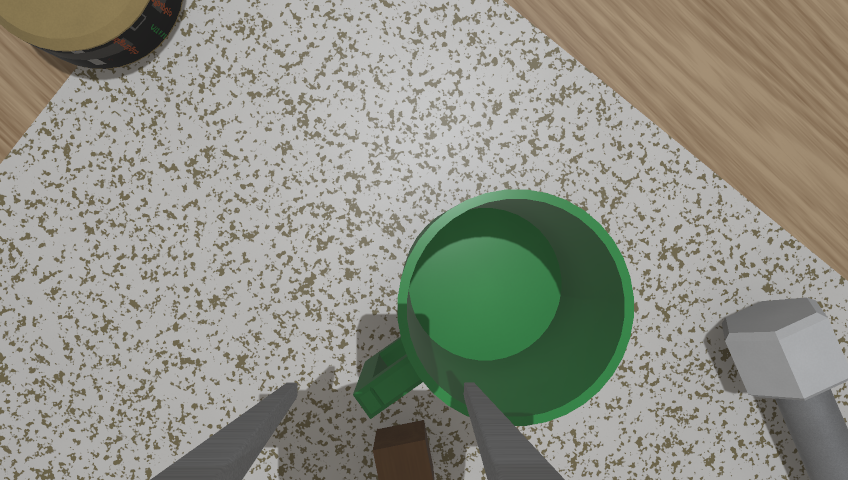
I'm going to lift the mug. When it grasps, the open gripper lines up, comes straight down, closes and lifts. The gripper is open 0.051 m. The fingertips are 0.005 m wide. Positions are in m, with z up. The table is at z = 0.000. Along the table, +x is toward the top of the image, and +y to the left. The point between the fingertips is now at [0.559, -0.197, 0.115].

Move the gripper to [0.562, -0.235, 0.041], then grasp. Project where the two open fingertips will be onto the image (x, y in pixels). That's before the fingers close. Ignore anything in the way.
[420, 330] and [532, 330]

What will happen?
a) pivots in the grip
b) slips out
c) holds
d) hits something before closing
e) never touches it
d
